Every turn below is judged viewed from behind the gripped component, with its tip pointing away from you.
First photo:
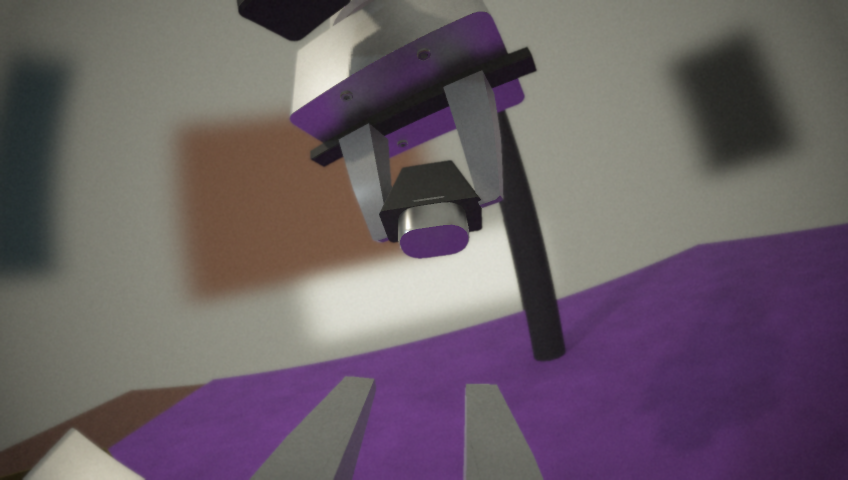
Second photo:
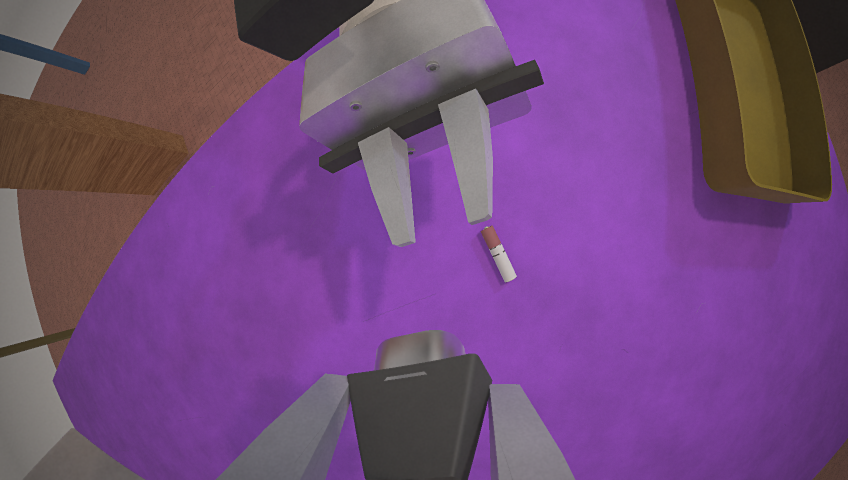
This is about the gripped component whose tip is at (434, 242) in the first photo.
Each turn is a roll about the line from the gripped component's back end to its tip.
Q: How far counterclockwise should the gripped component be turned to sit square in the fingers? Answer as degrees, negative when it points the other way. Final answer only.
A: -19

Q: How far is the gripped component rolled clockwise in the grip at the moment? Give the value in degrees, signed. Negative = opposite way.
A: -19

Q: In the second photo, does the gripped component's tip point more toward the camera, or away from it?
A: away
